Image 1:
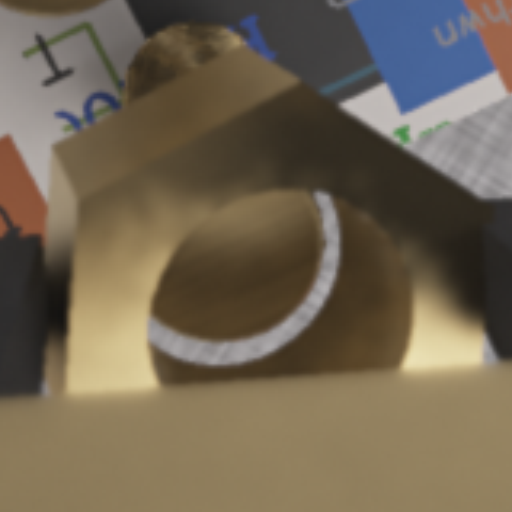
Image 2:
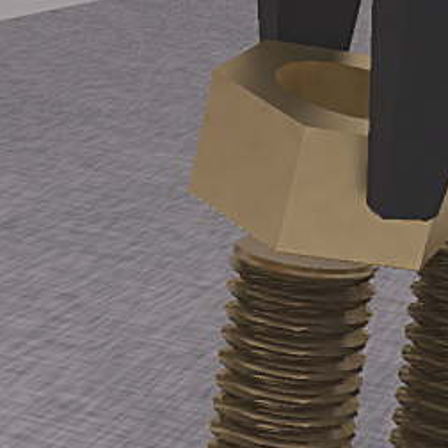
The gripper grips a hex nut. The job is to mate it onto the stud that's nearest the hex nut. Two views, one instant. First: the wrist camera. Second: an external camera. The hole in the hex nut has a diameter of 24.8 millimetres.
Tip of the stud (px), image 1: (220, 248)
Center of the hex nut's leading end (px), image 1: (226, 251)
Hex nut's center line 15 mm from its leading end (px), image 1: (266, 302)
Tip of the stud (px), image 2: (306, 250)
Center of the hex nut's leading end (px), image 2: (325, 210)
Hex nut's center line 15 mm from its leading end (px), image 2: (346, 123)
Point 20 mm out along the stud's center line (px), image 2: (322, 126)
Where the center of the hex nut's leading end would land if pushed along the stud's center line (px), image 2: (319, 251)
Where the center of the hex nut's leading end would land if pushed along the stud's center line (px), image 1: (222, 229)
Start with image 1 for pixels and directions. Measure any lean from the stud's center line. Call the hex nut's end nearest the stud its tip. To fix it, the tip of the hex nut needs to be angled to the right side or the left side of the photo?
It needs to be angled to the right side.
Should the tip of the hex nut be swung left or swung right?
It should be swung right.
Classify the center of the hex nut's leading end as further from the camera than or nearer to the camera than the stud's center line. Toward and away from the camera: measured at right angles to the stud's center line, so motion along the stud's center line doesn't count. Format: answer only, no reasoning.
Nearer
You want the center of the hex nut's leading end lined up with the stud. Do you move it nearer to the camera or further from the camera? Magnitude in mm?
2.1 mm further
